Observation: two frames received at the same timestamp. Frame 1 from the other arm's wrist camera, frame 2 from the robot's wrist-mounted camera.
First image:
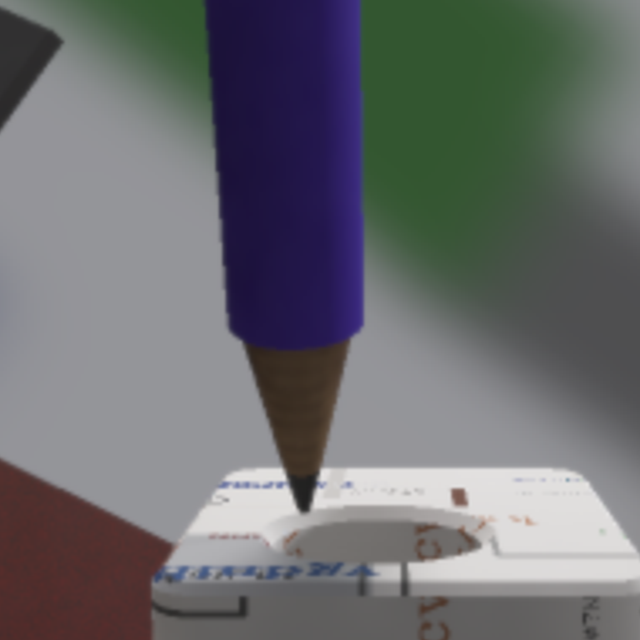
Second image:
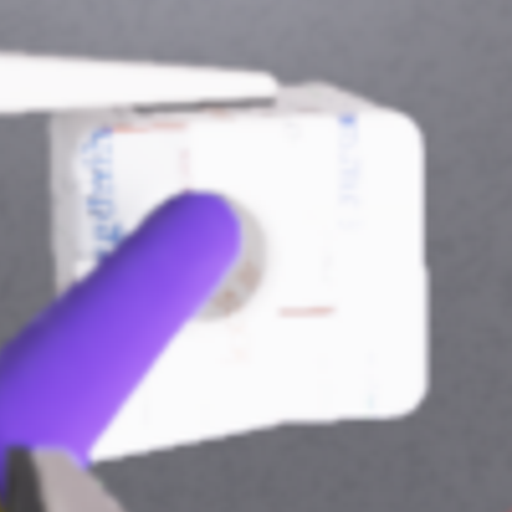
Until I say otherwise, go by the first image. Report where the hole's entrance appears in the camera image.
(377, 531)
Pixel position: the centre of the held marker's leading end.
(304, 510)
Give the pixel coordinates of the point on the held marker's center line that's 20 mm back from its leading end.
(295, 314)
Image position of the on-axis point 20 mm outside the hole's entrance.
(376, 315)
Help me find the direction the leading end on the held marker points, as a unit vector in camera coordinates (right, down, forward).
[0.00, 0.88, 0.48]
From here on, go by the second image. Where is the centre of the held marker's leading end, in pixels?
(218, 208)
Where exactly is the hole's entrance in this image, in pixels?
(200, 257)
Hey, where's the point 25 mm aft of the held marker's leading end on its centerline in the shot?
(186, 243)
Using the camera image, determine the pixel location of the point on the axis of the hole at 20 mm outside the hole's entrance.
(225, 288)
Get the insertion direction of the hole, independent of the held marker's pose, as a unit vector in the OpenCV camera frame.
[0.00, -0.11, 0.99]
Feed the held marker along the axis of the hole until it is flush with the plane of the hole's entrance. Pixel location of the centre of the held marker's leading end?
(216, 206)
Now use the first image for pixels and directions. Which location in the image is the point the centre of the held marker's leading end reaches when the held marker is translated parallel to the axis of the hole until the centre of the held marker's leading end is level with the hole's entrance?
(304, 525)
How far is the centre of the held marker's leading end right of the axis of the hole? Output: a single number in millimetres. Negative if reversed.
-7
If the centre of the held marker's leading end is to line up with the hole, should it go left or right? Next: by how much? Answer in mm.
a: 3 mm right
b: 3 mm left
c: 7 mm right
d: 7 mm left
c
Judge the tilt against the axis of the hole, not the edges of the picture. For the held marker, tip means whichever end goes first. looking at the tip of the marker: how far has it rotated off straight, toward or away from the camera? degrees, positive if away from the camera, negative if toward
+18°
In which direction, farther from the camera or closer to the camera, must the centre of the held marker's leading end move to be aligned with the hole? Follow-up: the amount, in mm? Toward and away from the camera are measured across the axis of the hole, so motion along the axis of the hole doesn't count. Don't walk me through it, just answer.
3 mm closer
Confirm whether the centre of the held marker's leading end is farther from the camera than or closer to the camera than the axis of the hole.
farther
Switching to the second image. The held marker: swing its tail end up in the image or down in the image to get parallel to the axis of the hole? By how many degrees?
1° up
